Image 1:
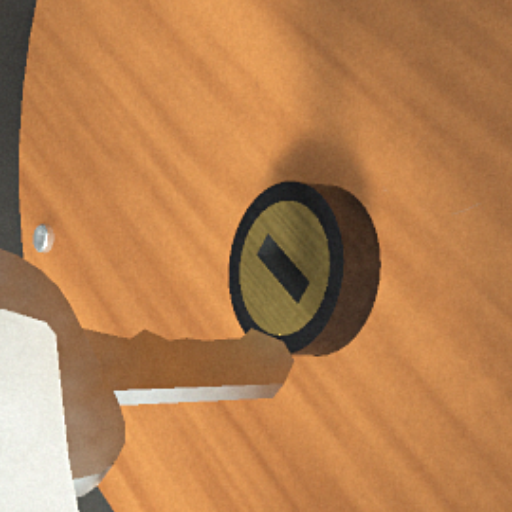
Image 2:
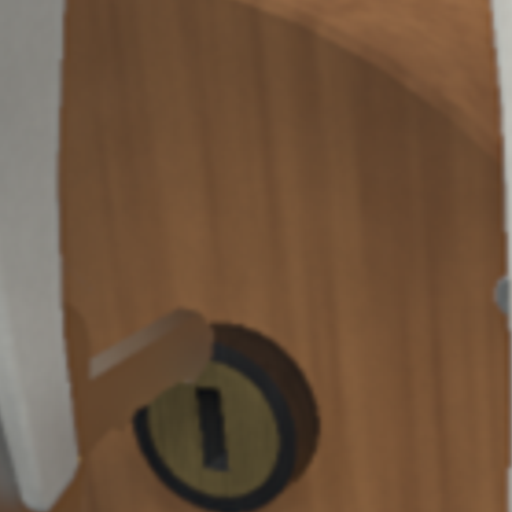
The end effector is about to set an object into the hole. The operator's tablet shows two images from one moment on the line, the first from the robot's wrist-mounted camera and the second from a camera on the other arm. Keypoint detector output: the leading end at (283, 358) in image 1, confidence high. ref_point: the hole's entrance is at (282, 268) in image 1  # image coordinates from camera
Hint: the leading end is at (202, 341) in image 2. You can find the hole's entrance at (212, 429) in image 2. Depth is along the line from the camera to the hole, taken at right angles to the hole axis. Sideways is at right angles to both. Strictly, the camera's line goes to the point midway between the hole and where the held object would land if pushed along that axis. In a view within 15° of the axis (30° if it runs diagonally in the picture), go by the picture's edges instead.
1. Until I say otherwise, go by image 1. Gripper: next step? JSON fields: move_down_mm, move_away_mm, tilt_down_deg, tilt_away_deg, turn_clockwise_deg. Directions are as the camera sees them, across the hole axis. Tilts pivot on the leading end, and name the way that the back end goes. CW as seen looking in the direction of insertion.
{"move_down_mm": -9.0, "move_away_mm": 7.2, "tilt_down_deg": -2, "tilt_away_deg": 2, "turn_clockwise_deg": -10}
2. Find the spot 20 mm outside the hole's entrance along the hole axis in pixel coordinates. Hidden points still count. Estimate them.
(122, 256)
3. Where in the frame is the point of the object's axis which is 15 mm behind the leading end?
(160, 361)
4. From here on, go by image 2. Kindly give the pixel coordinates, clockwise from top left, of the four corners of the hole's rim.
(194, 385), (221, 388), (230, 472), (203, 469)
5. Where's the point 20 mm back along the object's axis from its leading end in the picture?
(89, 412)
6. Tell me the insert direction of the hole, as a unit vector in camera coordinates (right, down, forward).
[0.45, -0.41, 0.79]
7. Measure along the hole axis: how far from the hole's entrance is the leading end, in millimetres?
5.4 mm
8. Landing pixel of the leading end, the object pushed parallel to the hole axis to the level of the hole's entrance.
(229, 321)
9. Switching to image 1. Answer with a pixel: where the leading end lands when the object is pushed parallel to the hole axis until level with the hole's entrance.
(325, 359)
